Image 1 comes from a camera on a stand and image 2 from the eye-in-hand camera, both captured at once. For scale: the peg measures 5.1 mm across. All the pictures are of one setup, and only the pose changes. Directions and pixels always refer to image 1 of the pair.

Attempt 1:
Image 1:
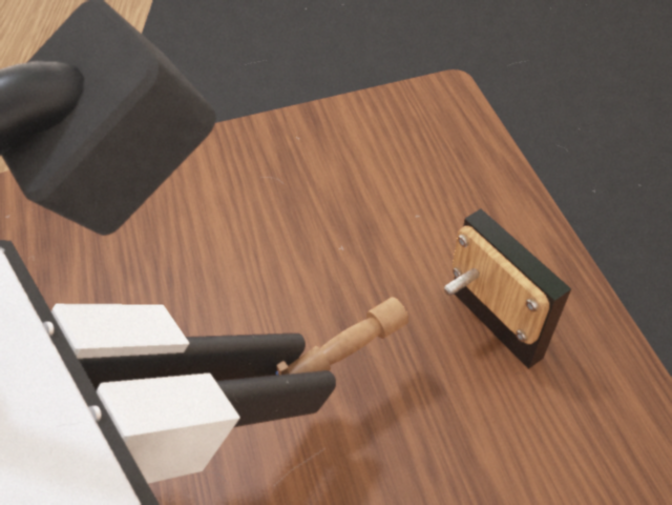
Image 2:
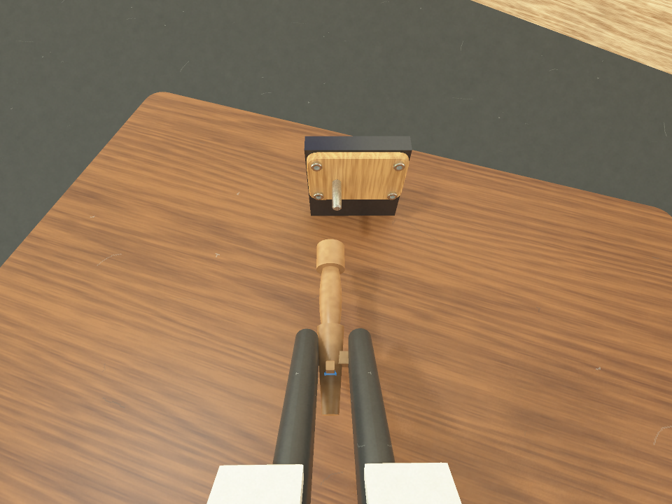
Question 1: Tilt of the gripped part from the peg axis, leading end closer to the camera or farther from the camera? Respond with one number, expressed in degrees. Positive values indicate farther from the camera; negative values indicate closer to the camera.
1
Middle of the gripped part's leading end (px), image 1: (399, 310)

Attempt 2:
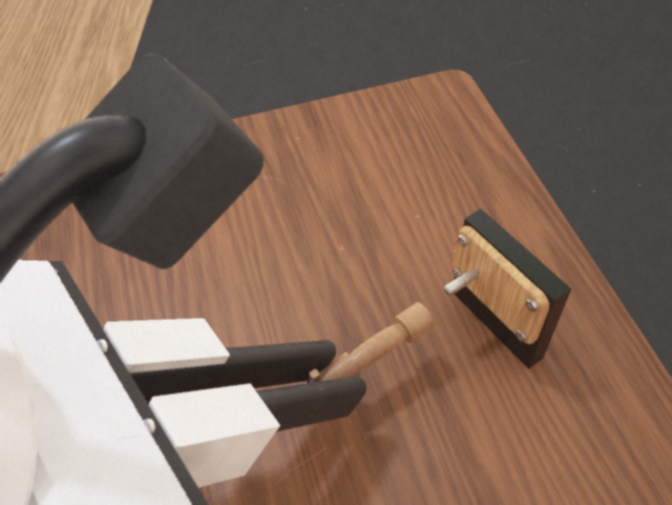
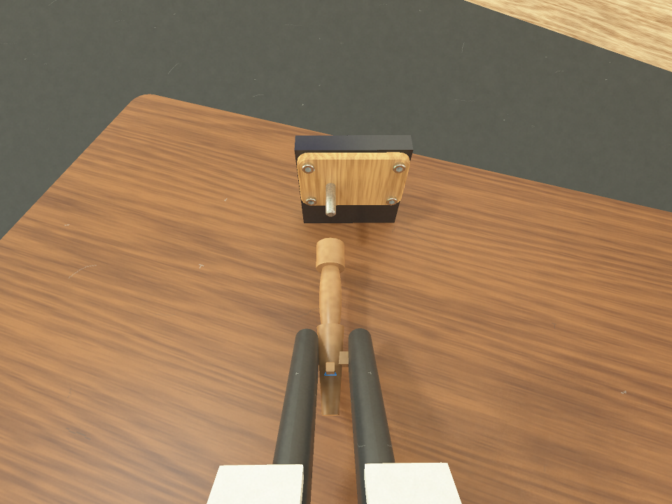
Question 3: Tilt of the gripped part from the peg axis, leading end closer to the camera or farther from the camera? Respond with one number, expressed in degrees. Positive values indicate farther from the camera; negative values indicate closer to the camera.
-2
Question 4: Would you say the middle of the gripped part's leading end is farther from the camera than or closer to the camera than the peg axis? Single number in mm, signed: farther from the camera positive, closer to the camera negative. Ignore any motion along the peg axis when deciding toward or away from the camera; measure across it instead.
8.3
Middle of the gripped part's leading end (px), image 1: (425, 314)

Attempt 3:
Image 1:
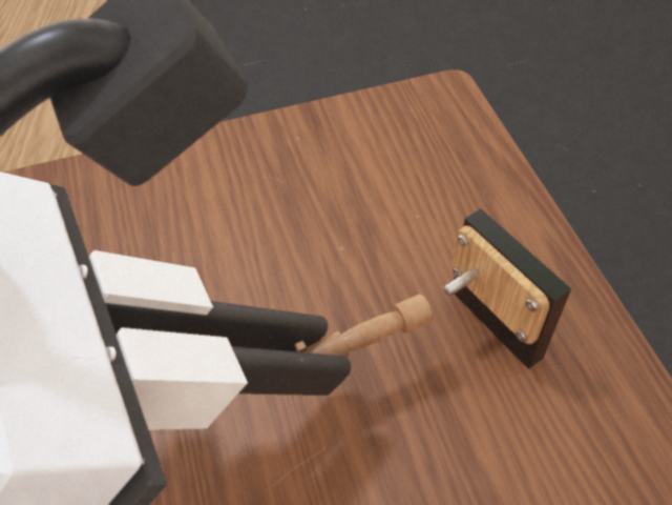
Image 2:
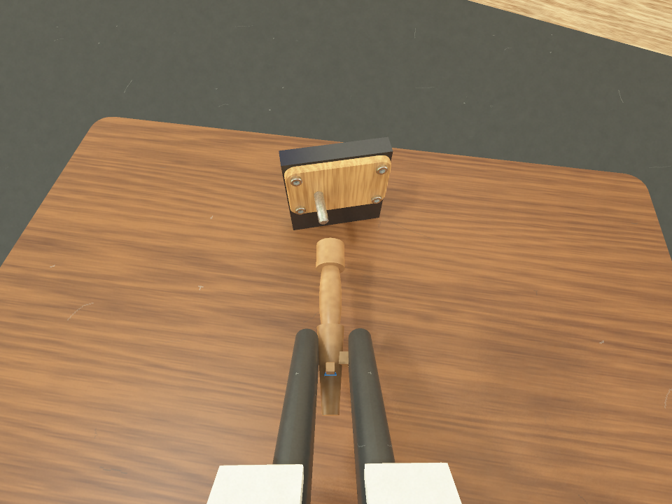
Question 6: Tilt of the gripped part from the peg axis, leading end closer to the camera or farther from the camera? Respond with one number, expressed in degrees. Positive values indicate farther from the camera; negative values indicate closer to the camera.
-4
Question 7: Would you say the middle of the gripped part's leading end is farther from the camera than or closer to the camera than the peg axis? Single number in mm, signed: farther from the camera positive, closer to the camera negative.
-0.4
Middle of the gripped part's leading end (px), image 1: (425, 308)
